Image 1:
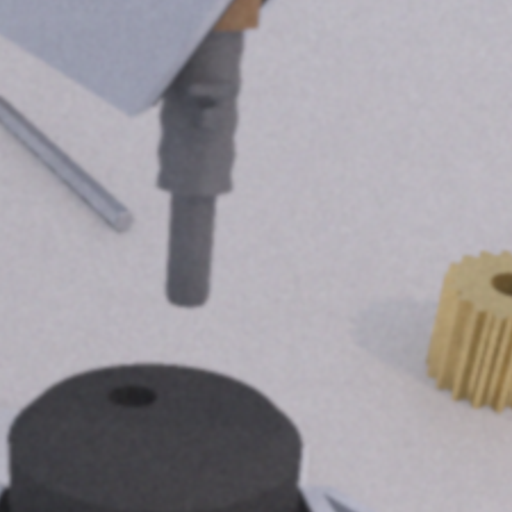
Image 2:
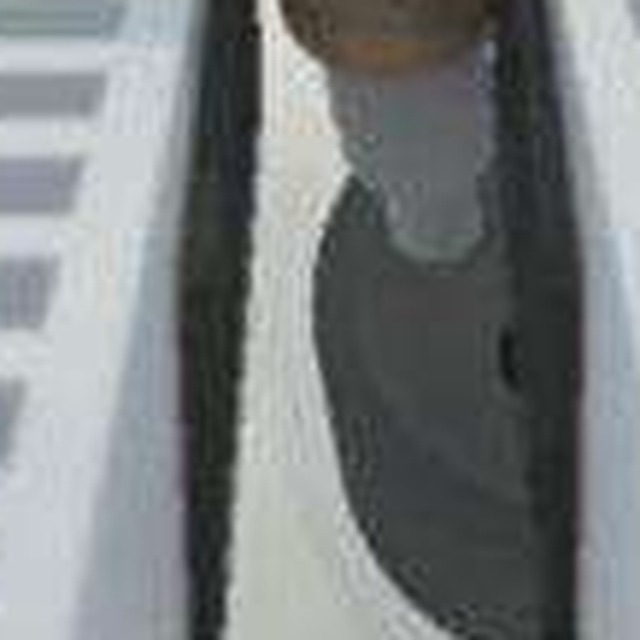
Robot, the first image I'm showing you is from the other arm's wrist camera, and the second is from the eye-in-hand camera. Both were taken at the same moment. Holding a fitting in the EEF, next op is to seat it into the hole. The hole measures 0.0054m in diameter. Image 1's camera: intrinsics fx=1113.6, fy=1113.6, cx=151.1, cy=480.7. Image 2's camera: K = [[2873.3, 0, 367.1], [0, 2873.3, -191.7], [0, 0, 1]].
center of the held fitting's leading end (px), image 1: [186, 301]
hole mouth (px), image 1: [132, 396]
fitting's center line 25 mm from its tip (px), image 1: [203, 49]
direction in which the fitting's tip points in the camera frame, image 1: [-0.05, 0.88, 0.47]
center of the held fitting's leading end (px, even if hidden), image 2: [437, 225]
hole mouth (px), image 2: [543, 353]
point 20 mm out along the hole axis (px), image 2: [541, 202]
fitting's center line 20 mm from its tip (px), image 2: [403, 52]
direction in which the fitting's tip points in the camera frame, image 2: [0.10, 0.52, 0.85]
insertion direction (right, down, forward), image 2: [0.06, 0.52, 0.85]
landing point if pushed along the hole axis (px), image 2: [444, 295]
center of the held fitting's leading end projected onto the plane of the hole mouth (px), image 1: [182, 384]
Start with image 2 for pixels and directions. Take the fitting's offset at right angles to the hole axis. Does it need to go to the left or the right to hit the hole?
right
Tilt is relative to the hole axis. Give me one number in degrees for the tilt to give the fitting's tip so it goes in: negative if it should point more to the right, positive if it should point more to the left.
+2°
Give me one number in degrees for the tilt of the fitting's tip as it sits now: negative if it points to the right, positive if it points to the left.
-2°
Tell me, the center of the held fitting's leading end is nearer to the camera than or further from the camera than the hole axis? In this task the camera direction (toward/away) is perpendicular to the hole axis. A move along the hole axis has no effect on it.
further
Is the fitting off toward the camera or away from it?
away
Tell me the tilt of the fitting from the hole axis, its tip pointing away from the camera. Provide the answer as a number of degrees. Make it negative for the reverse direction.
0
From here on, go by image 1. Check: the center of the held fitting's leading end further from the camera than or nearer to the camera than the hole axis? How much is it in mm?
further, 3.4 mm
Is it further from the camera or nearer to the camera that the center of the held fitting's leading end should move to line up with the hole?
nearer
